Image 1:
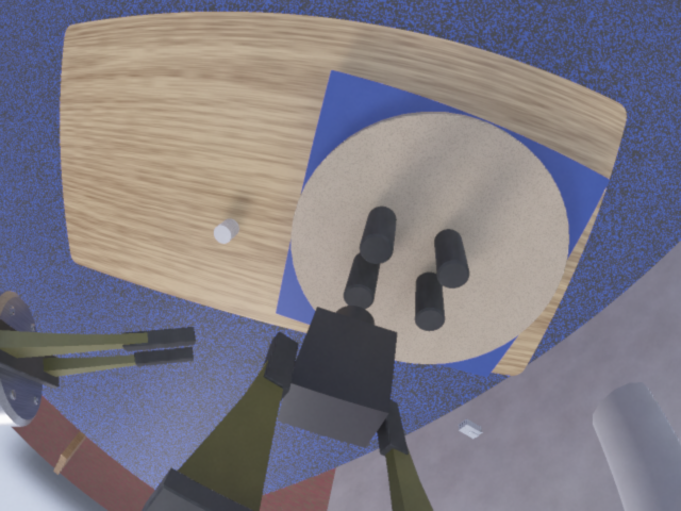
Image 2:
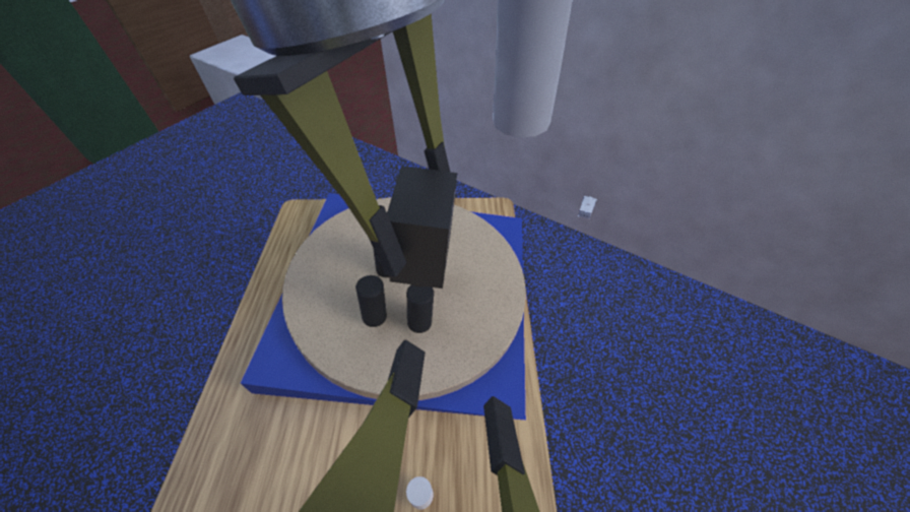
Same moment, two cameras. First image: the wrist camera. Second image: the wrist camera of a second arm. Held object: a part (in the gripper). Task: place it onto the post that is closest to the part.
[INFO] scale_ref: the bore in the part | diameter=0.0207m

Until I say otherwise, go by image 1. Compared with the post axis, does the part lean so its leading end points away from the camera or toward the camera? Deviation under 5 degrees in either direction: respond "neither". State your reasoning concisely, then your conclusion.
If it were straight, the part would be seen about 41° from end-on
It's seen about 41° from end-on
Its back end leans 41 - 41 = 0°
Final answer: neither

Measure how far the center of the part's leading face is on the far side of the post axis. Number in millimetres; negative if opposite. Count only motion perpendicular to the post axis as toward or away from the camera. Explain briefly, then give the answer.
Image 1: leading end at [353, 322], post at [358, 298]
Image 2: leading end at [421, 272], post at [420, 291]
Let g be the gap along the axis, d the offset away from image 1's camera, and s the offset to the right in image 1
s ≈ 0.7 mm
In image 1 it looks 13.4 mm out along the axis: 0.6 g + 0.8 d = 13.4
In image 2 it looks 0.4 mm across the axis (right is positive): 1.0 d + 0.03 s = 0.4
Solving: g = 21.8 mm, d = 0.4 mm
Final answer: 0.4

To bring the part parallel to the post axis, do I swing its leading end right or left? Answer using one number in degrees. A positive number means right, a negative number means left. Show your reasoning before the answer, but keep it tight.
Leading end at [353, 322]
50 mm back along its center line: [336, 390]
If it were straight, that would be at [337, 390]
The difference has a component of 0.6 px left
At about 2.19 px/mm, that's 0.6 / 2.19 = 0.3 mm
Its back end leans asin(0.3 / 50) = 0° that way
Final answer: 0
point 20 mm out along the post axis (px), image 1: [353, 319]
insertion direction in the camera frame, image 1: [0.19, -0.50, 0.85]
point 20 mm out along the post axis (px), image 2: [420, 274]
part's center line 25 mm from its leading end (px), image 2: [422, 247]
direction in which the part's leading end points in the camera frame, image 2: [-0.08, 0.63, 0.77]
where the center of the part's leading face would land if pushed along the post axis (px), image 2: [420, 291]
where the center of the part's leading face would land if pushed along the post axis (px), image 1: [359, 299]
